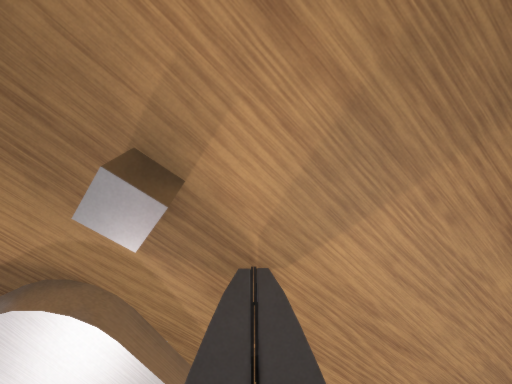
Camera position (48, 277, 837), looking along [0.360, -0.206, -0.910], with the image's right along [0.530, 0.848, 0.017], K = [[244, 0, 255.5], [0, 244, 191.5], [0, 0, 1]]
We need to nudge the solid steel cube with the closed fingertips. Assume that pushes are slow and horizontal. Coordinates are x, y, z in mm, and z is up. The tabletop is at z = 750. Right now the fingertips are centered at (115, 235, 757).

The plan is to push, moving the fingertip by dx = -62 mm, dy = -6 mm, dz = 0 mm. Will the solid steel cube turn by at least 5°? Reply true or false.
true
